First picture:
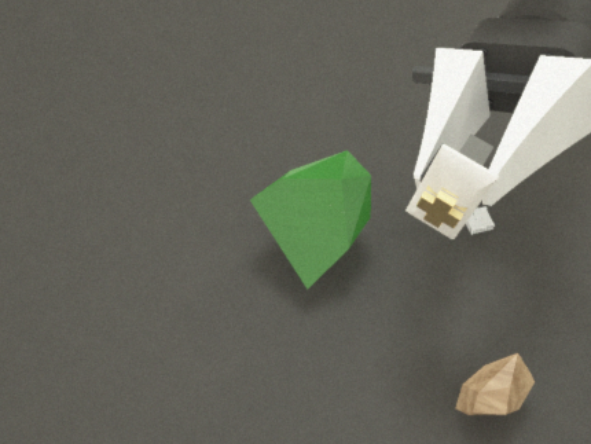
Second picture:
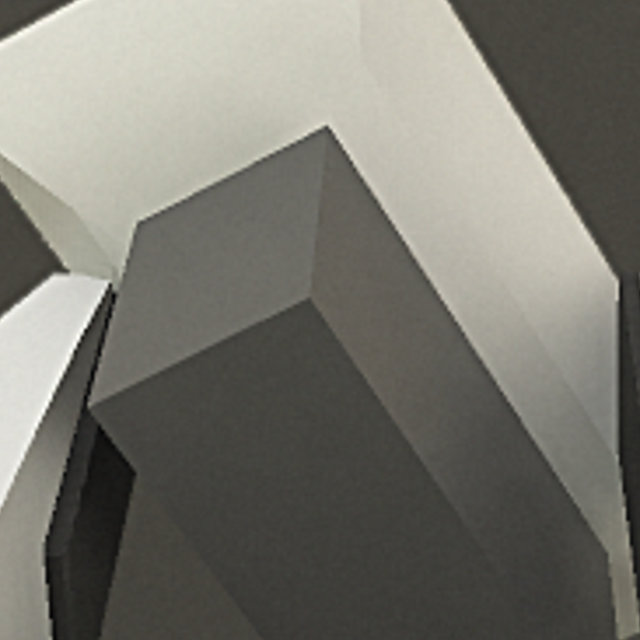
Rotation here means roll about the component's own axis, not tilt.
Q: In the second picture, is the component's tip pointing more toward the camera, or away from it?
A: away

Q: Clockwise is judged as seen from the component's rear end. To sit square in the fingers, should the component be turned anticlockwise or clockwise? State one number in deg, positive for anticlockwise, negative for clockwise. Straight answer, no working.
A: -29

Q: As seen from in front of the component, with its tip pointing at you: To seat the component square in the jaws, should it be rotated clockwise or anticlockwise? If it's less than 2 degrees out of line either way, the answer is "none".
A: anticlockwise
